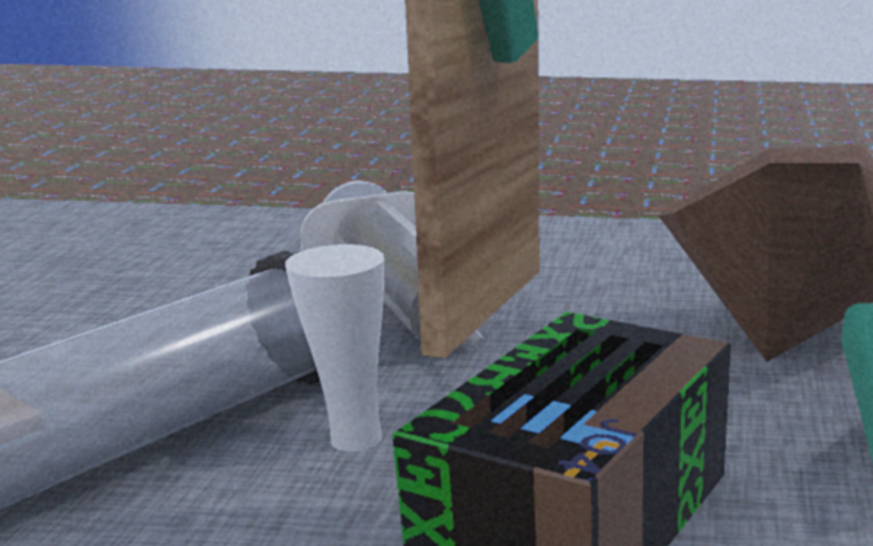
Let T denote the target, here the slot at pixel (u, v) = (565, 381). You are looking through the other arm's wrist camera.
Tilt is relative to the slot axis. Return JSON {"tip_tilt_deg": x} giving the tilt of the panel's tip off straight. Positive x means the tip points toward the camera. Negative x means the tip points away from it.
{"tip_tilt_deg": 3}

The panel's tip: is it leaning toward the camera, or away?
toward

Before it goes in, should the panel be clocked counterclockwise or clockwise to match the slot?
clockwise

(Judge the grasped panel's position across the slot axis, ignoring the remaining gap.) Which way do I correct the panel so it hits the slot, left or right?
right

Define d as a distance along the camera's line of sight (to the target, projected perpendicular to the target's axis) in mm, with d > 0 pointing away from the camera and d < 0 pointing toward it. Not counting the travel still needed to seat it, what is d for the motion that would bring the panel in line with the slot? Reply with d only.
12

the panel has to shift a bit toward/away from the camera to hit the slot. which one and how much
away, 12 mm

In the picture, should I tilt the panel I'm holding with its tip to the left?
No

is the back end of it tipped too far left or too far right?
right

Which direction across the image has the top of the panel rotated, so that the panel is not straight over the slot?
Right
